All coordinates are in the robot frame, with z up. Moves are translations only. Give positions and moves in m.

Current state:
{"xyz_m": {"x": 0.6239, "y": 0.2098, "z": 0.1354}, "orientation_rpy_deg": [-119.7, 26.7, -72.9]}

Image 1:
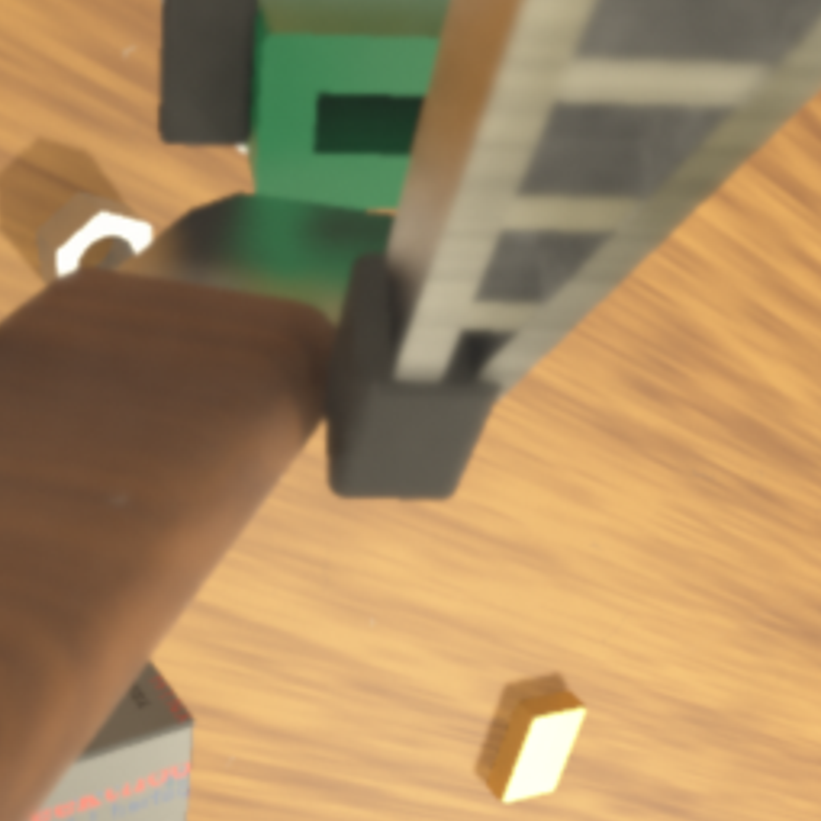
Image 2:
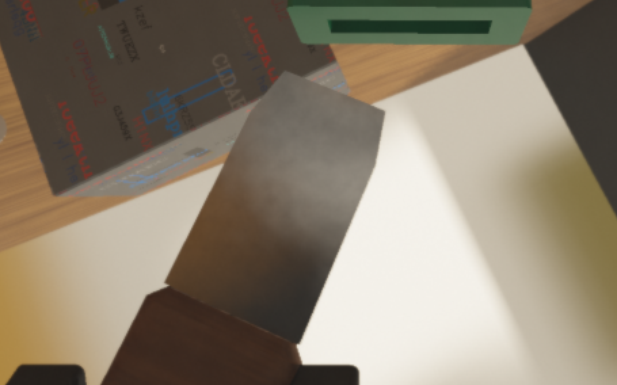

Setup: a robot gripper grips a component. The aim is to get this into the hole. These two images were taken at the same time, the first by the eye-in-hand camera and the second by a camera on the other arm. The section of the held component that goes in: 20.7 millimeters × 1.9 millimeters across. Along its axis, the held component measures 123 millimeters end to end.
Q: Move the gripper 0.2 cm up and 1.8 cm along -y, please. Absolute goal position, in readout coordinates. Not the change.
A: {"x": 0.6239, "y": 0.1918, "z": 0.1374}
